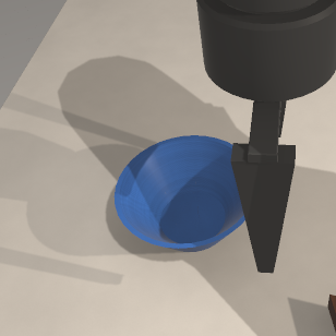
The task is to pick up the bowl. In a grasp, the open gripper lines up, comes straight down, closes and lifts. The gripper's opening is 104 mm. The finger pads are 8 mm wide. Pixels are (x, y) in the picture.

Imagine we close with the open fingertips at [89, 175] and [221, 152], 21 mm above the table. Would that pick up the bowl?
No
